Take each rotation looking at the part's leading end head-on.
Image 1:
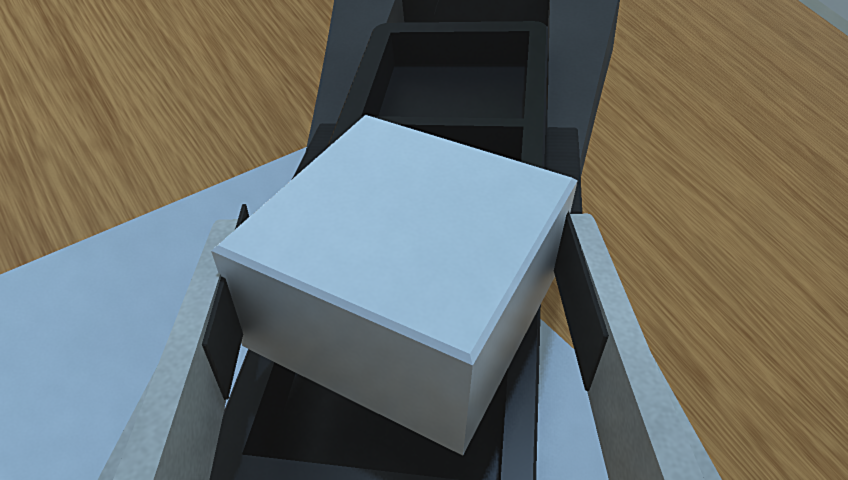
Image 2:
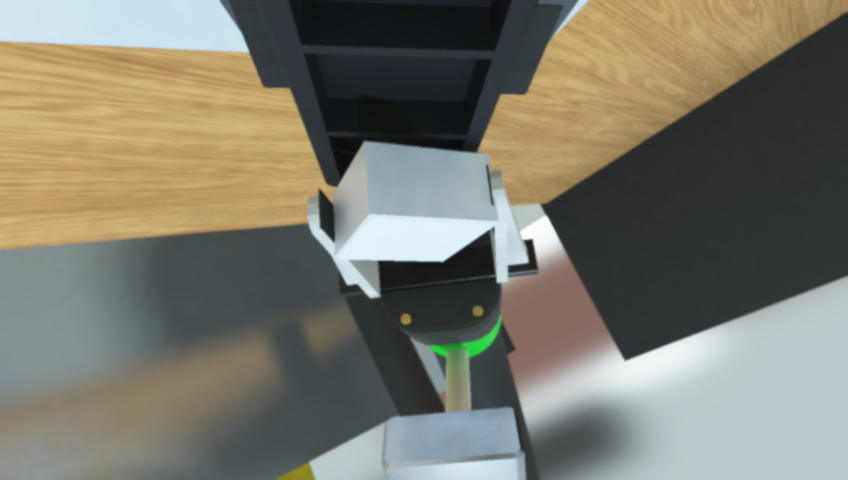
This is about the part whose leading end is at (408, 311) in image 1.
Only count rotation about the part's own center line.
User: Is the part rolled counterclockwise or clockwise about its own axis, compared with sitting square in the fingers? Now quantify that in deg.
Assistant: 30° counterclockwise
